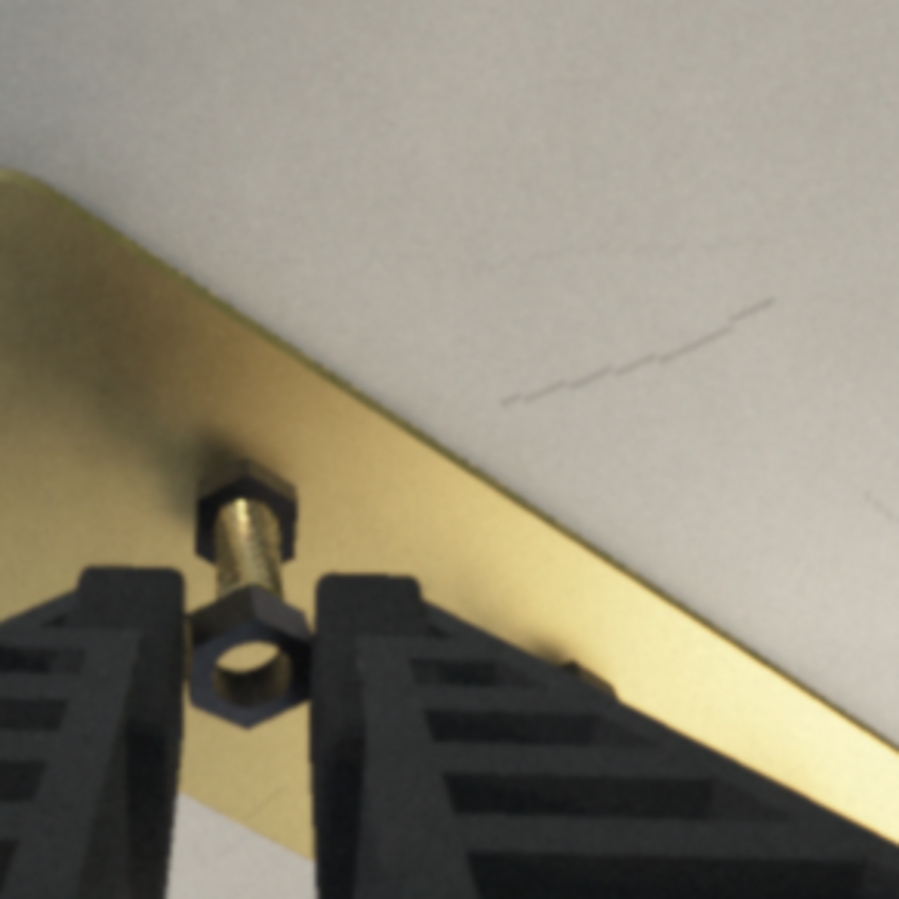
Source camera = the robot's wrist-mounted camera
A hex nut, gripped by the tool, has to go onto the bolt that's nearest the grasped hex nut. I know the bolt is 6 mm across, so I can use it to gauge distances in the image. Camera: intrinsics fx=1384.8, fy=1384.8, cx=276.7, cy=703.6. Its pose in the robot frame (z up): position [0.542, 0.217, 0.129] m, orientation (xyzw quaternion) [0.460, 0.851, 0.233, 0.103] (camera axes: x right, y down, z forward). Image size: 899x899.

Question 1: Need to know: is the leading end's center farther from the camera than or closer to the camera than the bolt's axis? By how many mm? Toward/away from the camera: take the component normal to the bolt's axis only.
farther, 0.9 mm
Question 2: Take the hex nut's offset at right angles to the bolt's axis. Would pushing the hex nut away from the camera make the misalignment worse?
Yes
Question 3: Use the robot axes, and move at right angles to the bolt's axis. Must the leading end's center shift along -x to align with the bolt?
yes
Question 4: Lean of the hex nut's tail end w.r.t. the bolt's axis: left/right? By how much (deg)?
right, 6°
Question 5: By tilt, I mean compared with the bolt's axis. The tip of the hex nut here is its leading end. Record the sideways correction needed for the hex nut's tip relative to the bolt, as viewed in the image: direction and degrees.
Right, 6°
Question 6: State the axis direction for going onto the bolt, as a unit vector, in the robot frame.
[0.00, 0.00, -1.00]
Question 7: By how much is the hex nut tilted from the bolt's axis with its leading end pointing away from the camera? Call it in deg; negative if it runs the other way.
-10
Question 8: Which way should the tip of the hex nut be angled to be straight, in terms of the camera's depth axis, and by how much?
Away from the camera, 10°
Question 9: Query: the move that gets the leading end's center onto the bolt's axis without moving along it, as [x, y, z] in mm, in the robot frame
[-1.1, 0.1, 0.0]
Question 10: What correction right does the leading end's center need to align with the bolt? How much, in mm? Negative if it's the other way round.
0.7
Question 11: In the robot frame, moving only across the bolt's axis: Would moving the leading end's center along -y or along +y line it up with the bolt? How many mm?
+y, 0.1 mm
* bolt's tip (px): [250, 614]
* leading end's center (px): [243, 638]
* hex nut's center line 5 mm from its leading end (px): [252, 675]
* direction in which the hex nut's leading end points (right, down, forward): [-0.15, -0.62, 0.77]
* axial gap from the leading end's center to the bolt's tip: 2.6 mm
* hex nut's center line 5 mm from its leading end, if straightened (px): [244, 667]
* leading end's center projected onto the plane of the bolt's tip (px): [242, 624]
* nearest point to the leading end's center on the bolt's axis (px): [251, 628]
